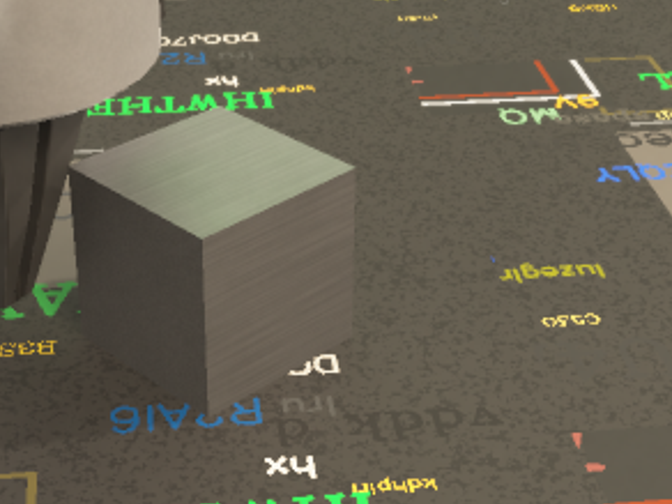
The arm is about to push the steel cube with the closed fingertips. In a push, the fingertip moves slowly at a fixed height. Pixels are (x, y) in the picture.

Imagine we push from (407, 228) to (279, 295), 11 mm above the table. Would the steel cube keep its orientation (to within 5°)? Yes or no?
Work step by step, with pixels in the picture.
In the picture, it goes mostly left.
The center of mass is at (214, 254). Projected to the push's height, it's at (215, 289).
The push's line passes below the center of mass.
Pushing left, below the center of mass, turns it clockwise.
Answer: No
